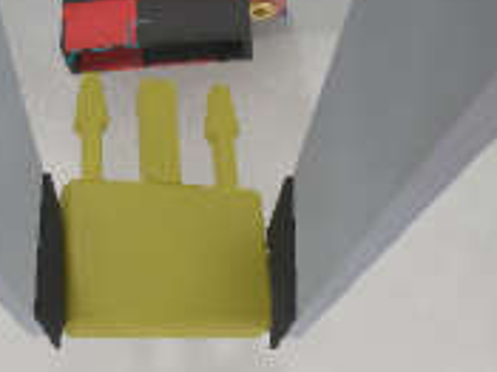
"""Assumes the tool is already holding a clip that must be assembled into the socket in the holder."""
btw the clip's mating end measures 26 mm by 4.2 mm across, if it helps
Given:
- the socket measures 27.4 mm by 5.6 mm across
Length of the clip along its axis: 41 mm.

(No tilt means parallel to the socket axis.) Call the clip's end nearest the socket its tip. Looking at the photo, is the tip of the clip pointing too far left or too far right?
It's pointing too far left.
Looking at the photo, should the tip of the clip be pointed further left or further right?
It should be pointed further right.
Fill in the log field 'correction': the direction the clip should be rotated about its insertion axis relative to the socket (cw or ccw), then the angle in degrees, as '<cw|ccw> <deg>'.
ccw 22.4
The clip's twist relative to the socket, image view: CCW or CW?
CW
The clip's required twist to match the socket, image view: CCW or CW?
CCW
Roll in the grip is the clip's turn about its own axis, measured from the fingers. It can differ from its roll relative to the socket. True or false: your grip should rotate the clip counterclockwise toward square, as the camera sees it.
True
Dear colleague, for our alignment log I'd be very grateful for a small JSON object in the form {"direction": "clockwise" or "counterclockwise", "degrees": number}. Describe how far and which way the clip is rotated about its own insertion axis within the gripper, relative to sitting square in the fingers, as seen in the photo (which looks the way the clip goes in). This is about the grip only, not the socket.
{"direction": "clockwise", "degrees": 14.9}
